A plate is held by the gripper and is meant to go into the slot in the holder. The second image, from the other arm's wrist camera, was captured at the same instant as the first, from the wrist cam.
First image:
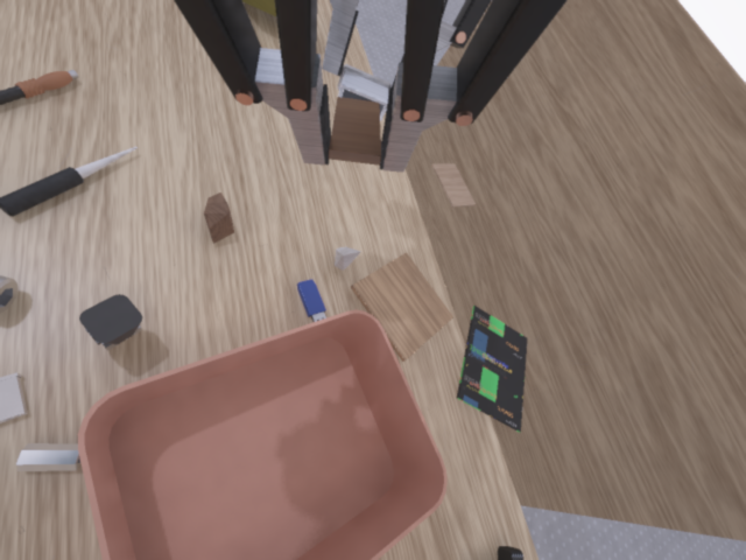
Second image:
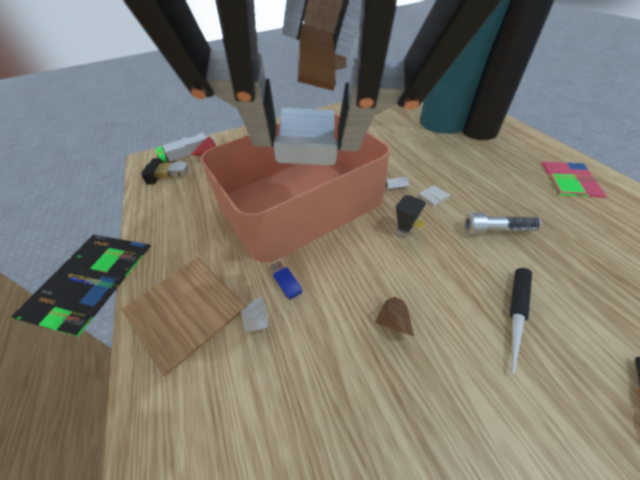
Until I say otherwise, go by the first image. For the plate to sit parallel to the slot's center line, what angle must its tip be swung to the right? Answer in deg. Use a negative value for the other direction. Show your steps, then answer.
Tip at (358, 103)
30 mm back along its center line: (356, 135)
If it were straight, that would be at (353, 134)
The difference has a component of 2.3 px to the right
At about 2.54 px/mm, that's 2.3 / 2.54 = 0.9 mm
Its back end leans asin(0.9 / 30) = 2° that way, so its tip points to the left
Final answer: 2
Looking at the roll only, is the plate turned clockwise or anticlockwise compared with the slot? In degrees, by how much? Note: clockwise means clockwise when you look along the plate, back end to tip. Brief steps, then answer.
Across its tip, its midline runs from (337, 101) to (378, 106)
Matched to the slot, that would run from (338, 96) to (377, 111)
So it's rolled about 13° anticlockwise
Final answer: anticlockwise, 13 degrees
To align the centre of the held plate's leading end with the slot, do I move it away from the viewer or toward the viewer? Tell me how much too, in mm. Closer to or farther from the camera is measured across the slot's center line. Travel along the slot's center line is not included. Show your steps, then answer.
The first image: tip at (358, 103), slot at (362, 103)
The second image: tip at (316, 83), slot at (308, 117)
Let g be the gap along the axis, d the offset away from the first image's camera, and s the offset to the right in the first image
s ≈ -2.0 mm
In the first image it looks 0.5 mm out along the axis: 0.36 g + 0.93 d + 0.01 s = 0.5
In the second image it looks 15.9 mm out along the axis: 0.63 g - 0.77 d + 0.14 s = 15.9
Solving: g = 17.9 mm, d = -6.4 mm
Final answer: away, 6.4 mm
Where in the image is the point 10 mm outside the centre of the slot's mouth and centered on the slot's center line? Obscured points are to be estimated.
(361, 111)
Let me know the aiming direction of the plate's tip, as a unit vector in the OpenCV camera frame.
[0.01, -0.75, 0.66]
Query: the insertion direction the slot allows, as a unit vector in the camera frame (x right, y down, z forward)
[0.04, -0.75, 0.66]
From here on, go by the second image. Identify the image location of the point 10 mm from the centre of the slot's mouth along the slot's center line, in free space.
(309, 103)
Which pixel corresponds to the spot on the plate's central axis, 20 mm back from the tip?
(316, 59)
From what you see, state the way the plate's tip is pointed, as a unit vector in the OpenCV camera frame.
[-0.01, 0.88, -0.48]
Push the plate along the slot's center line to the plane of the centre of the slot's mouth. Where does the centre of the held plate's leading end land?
(315, 107)
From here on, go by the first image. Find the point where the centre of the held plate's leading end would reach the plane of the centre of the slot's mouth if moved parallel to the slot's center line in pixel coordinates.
(360, 89)
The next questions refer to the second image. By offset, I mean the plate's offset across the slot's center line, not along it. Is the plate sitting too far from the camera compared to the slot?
No
